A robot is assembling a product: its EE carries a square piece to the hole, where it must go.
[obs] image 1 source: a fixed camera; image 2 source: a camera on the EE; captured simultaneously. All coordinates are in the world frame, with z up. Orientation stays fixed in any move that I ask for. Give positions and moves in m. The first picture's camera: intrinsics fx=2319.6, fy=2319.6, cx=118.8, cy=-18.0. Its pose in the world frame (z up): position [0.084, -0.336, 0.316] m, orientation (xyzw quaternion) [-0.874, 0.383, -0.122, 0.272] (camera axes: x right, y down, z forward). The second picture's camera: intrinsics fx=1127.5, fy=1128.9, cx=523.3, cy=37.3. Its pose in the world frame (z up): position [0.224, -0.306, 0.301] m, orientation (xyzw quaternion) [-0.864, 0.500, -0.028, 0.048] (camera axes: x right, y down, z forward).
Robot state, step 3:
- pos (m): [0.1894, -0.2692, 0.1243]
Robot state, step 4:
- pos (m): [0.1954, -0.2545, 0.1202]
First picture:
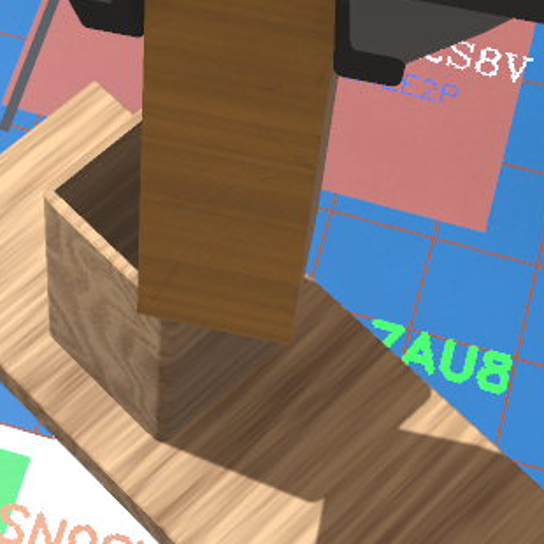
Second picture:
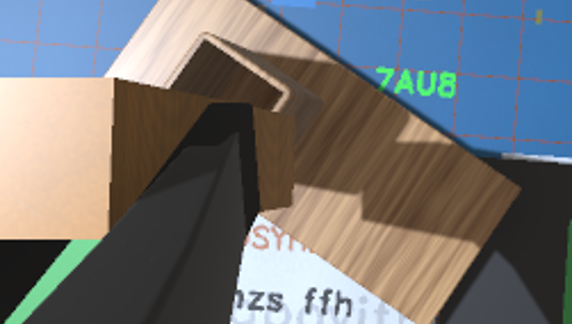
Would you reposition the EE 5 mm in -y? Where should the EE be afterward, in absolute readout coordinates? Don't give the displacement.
[0.1954, -0.2595, 0.1202]
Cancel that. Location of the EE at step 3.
[0.1894, -0.2692, 0.1243]
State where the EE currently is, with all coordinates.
[0.1954, -0.2545, 0.1202]
